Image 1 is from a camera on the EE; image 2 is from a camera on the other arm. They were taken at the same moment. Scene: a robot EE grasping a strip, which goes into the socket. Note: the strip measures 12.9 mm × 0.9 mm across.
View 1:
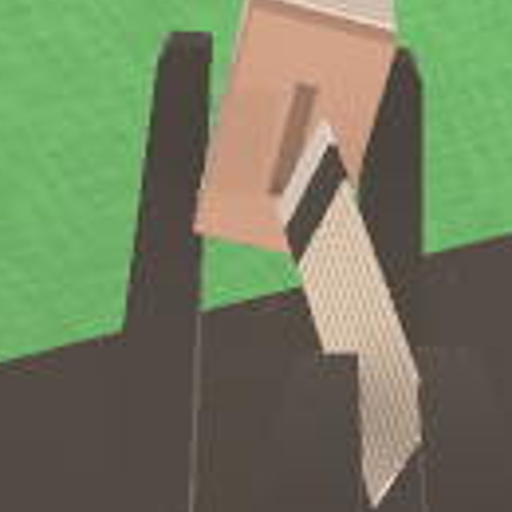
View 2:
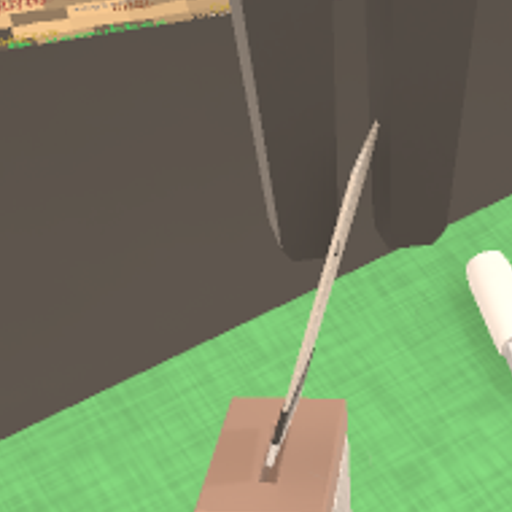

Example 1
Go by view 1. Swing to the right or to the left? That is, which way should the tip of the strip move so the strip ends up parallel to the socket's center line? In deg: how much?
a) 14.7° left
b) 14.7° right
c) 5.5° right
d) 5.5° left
b

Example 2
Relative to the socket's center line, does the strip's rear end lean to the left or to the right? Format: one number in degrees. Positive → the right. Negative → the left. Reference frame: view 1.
14.7

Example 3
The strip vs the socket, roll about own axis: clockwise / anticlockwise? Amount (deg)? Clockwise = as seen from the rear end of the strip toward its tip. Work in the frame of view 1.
Clockwise, 7.1°

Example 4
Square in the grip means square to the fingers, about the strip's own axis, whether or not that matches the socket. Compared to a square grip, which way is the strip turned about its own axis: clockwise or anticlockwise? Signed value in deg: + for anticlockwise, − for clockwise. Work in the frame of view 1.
-26.8

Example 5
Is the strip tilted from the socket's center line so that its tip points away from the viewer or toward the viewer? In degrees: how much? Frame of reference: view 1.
Toward, 15.4°

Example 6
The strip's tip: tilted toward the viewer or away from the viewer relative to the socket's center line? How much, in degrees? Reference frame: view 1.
Toward, 15.4°

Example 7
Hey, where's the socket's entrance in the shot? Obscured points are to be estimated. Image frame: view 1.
(291, 143)

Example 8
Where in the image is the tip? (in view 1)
(301, 164)

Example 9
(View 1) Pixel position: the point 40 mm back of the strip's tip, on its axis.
(392, 432)

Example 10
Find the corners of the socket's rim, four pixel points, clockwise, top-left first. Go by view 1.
(298, 84), (317, 89), (285, 199), (267, 194)

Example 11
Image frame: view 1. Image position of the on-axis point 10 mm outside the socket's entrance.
(289, 181)

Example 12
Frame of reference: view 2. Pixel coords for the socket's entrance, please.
(274, 451)

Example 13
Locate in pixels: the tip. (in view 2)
(282, 432)

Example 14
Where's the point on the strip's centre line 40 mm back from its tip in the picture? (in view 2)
(359, 172)

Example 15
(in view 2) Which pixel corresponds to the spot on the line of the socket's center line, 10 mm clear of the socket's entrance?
(268, 385)

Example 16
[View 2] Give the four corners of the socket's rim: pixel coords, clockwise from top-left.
(274, 422), (289, 423), (274, 481), (258, 481)

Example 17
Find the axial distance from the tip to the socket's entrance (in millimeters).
3.4 mm

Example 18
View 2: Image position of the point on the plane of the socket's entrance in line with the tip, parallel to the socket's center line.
(284, 454)

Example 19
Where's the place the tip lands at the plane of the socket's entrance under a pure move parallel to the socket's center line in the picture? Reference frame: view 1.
(302, 151)

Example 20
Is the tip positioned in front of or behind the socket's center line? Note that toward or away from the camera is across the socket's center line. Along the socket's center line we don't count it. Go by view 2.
In front

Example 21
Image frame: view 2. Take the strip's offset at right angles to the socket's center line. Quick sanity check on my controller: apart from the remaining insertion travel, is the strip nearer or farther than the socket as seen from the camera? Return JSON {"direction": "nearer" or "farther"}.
{"direction": "nearer"}
